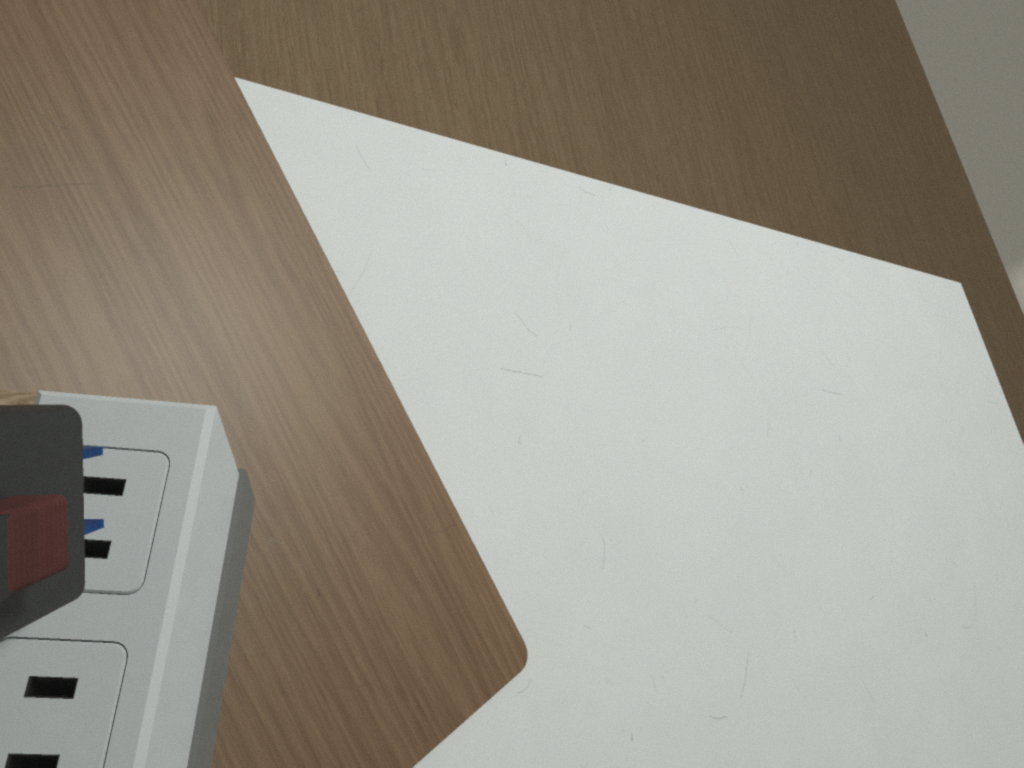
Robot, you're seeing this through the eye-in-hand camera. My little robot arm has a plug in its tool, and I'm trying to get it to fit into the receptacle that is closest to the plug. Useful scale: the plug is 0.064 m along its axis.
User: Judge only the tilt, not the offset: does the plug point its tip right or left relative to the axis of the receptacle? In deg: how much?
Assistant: Right, 10°

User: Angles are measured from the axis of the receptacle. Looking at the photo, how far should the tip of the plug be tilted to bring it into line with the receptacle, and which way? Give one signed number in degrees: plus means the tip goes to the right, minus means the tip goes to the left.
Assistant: -10°

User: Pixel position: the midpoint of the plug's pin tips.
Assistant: (86, 486)

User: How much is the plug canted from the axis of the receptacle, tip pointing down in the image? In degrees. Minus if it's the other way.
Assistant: -28

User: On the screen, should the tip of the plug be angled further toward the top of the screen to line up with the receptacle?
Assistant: No

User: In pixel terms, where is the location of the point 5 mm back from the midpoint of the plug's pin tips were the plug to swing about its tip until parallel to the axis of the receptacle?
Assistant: (78, 477)

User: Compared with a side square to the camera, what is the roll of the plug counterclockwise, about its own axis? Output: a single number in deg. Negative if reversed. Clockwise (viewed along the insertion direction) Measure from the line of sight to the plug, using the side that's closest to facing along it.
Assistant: -15

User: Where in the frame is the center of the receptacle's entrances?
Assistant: (94, 516)

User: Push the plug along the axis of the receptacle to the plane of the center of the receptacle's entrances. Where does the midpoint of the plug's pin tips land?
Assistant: (115, 521)

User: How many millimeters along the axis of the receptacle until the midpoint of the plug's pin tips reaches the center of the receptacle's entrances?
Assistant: 20.8 mm

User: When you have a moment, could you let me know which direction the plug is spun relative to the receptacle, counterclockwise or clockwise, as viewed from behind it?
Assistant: Counterclockwise

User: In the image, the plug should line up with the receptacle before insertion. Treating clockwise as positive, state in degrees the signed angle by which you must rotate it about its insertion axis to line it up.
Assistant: +4°

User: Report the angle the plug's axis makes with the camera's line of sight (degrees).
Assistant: 29°

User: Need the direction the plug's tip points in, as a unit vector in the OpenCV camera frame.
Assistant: [0.01, -0.01, 1.00]

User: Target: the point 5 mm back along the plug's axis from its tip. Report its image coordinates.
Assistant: (71, 491)

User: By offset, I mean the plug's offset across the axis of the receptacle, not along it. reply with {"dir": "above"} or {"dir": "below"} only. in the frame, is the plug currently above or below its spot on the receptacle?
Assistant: {"dir": "below"}
